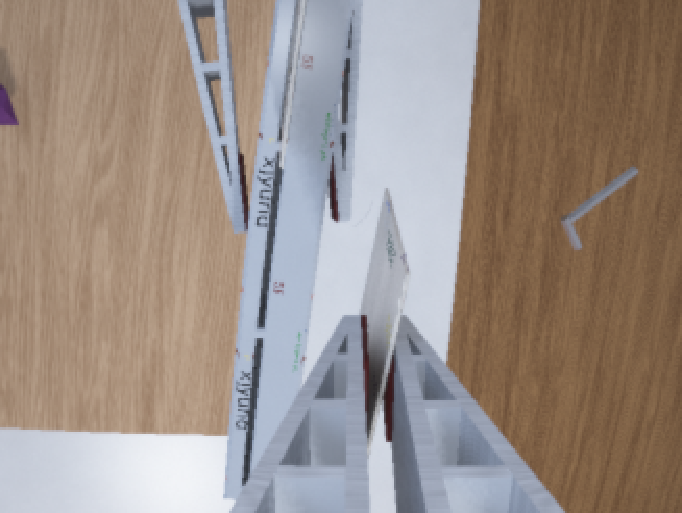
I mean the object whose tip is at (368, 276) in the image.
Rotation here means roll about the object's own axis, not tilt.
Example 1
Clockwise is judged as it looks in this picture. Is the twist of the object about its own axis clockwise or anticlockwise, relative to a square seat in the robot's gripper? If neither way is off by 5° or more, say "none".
Clockwise

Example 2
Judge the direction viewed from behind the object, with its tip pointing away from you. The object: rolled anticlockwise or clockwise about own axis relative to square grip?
Clockwise
